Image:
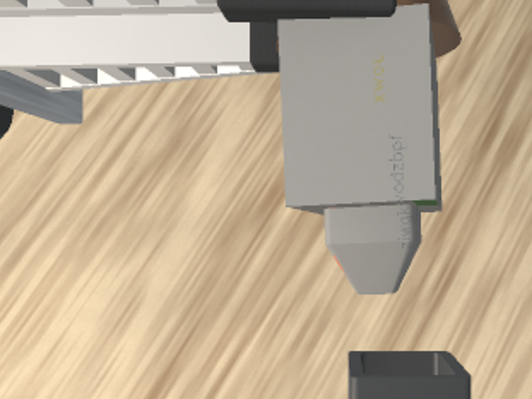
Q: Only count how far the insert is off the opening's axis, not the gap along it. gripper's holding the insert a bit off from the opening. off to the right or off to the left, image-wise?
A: to the left

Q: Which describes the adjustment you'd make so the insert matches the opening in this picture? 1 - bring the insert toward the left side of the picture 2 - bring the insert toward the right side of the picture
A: 2

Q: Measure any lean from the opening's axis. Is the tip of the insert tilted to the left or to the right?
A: The tip is tilted to the right.

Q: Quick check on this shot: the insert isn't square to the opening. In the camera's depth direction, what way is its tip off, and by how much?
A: Toward the camera, 2°
